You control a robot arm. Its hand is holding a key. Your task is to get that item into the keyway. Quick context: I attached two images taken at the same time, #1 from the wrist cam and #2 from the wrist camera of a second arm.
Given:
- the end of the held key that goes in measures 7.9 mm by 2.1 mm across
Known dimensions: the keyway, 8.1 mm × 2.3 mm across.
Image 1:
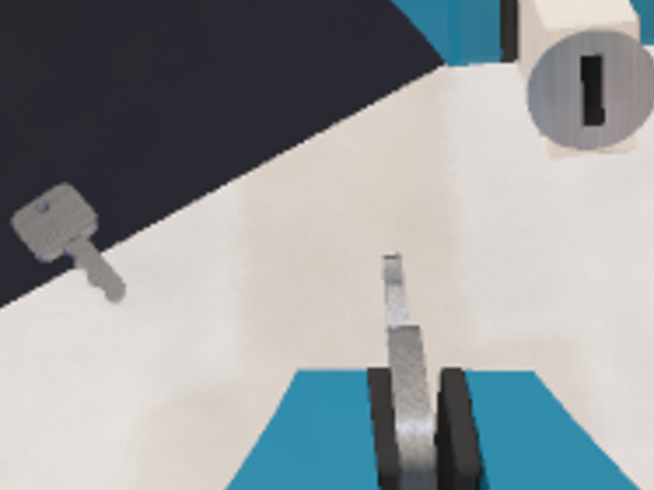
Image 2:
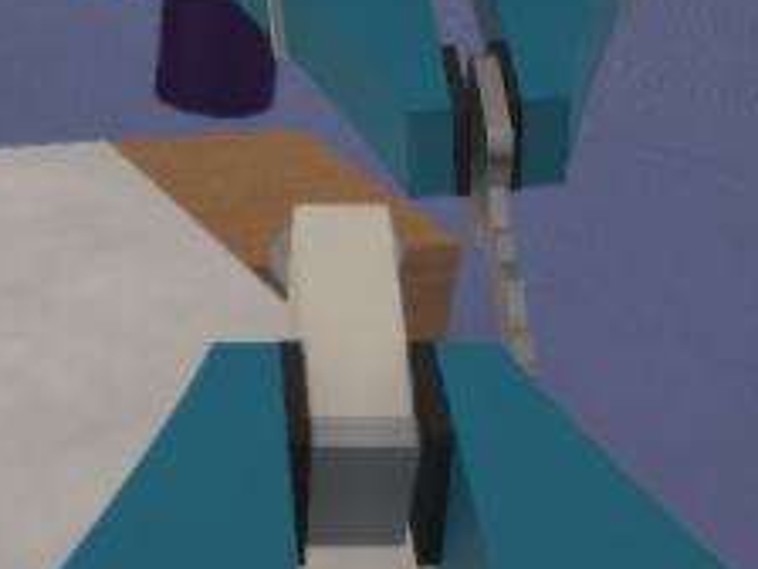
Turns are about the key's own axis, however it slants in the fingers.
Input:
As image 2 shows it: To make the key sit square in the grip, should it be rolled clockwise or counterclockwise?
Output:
Counterclockwise
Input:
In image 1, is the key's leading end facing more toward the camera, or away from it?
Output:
Away
